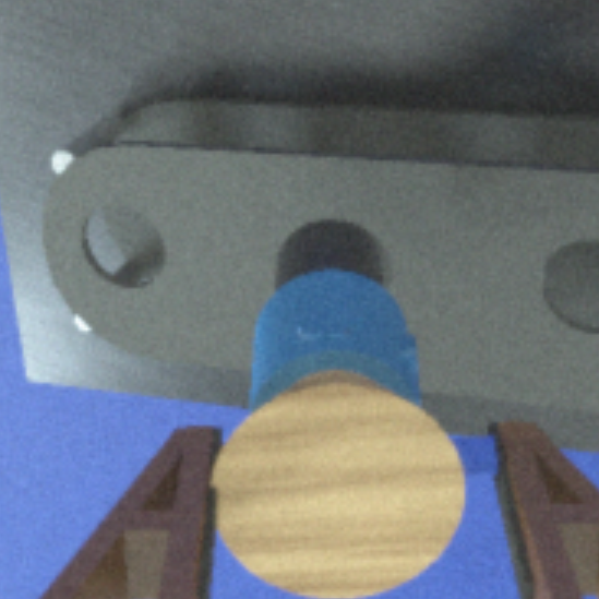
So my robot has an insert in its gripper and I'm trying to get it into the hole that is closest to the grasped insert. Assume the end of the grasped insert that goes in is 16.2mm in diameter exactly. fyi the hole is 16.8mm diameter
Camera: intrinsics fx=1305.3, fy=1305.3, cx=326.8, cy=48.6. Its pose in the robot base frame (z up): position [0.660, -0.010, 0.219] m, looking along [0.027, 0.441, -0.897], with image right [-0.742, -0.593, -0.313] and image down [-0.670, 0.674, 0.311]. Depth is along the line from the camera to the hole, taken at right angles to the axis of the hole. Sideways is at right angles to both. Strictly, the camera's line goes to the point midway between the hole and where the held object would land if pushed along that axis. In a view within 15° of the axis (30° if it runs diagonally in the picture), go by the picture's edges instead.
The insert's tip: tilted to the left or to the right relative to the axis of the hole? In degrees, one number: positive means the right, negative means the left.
-16
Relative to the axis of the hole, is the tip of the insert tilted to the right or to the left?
left
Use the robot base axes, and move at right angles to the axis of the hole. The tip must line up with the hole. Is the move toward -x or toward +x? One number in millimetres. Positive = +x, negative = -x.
-3.7
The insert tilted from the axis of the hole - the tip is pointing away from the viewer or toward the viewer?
away
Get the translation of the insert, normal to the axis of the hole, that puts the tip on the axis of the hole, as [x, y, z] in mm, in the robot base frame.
[-3.7, 8.8, 0.0]
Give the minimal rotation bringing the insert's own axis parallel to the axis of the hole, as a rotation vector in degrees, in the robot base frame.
[-13, 15, 0]
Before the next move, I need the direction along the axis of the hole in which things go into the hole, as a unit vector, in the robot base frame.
[0.00, 0.00, -1.00]
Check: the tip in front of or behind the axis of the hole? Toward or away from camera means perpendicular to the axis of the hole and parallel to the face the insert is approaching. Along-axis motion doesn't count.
in front
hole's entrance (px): (344, 265)
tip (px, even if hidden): (328, 264)
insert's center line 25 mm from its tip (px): (331, 350)
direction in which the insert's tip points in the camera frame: [-0.02, -0.32, 0.95]
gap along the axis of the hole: 16.5 mm
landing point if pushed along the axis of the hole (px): (359, 218)
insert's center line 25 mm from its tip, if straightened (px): (271, 347)
